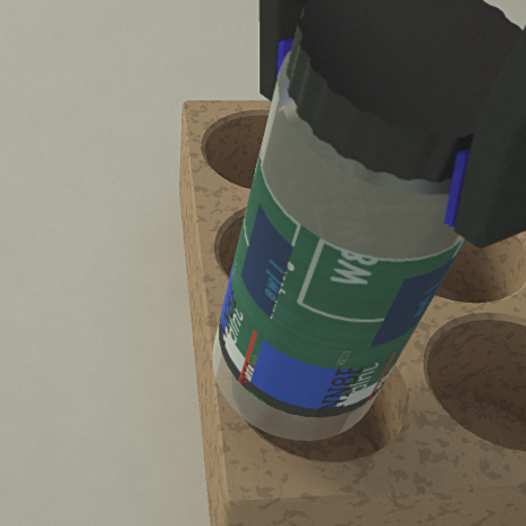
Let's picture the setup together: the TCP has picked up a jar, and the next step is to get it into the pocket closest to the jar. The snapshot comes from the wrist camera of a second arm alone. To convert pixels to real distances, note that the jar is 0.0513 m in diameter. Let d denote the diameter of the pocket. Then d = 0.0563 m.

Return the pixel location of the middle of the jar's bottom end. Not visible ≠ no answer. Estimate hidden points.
[294, 366]
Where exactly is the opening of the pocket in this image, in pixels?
[323, 385]
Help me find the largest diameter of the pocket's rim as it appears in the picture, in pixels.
174
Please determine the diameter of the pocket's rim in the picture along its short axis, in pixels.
134
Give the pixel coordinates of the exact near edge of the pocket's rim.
[310, 455]
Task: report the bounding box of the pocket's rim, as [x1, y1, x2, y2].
[237, 321, 409, 458]
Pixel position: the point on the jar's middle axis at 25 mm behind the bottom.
[312, 321]
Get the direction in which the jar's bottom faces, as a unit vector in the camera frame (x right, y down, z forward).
[-0.14, 0.59, 0.80]
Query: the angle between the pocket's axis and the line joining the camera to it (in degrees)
40
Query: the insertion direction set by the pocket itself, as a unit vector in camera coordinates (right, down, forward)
[-0.07, 0.72, 0.69]
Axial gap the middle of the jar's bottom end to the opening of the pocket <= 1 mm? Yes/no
No
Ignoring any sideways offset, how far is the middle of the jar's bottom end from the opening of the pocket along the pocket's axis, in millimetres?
16.7 mm
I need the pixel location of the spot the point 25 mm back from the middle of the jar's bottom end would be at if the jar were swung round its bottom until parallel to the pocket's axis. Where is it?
[304, 310]
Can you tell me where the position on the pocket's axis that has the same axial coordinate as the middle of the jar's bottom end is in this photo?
[330, 351]
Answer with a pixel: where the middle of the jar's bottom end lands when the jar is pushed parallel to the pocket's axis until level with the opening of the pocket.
[288, 400]
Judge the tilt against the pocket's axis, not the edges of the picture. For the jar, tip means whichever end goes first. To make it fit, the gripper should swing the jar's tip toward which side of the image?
Right
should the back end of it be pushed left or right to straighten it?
left
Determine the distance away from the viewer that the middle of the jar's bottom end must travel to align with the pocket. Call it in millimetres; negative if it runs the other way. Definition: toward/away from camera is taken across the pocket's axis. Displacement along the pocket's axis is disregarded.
9.1
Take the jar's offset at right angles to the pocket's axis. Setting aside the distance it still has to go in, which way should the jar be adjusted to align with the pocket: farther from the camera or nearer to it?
Farther
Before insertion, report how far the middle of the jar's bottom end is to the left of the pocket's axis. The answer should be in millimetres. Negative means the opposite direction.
10.0
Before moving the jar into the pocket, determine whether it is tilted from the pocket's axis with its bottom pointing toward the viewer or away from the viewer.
Away
